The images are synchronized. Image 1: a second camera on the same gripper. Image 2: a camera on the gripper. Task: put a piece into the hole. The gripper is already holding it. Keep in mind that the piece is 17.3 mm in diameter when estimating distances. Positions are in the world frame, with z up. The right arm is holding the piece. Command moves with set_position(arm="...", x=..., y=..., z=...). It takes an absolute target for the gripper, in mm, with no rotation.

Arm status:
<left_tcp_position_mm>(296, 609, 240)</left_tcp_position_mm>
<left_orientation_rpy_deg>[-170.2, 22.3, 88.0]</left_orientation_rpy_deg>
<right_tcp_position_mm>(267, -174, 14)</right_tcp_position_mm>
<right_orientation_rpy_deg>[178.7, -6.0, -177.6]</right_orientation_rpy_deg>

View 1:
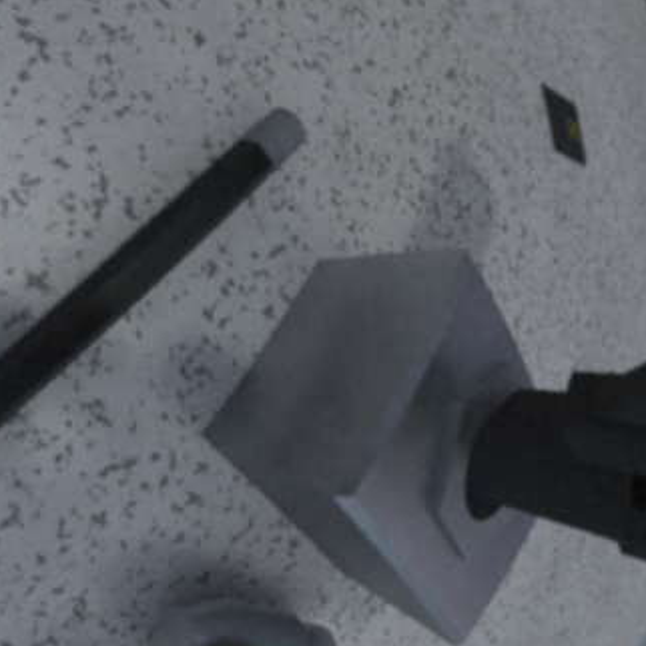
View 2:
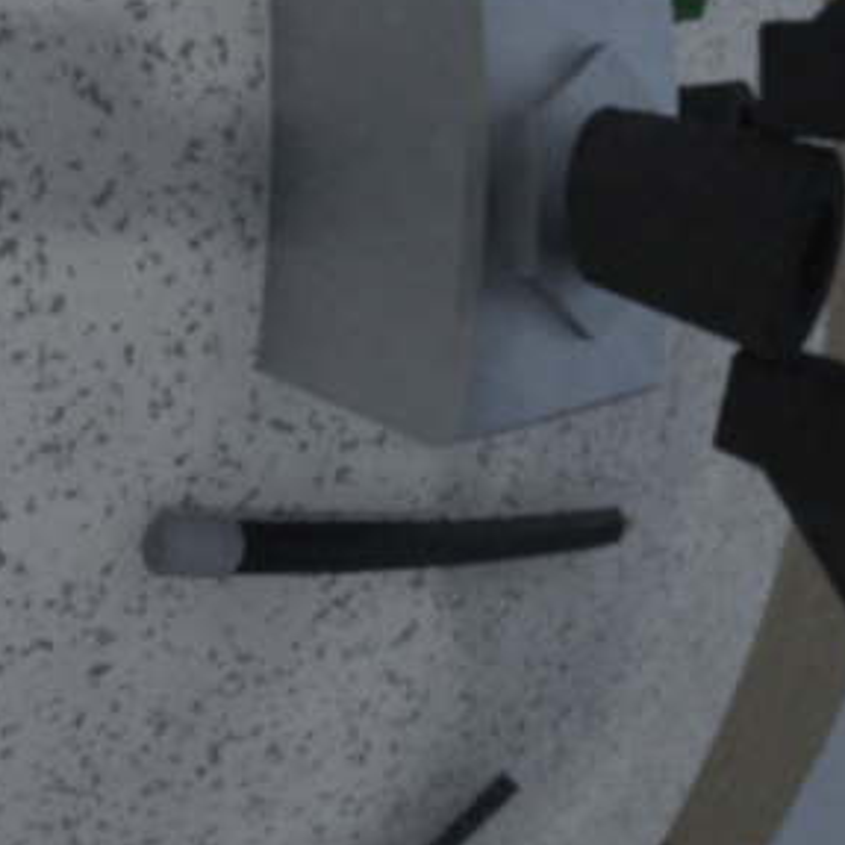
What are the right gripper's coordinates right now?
(267, -174, 14)
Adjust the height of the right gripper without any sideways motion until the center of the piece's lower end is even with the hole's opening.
set_position(arm="right", x=267, y=-174, z=11)
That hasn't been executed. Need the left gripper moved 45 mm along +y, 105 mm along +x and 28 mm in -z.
set_position(arm="left", x=401, y=654, z=212)
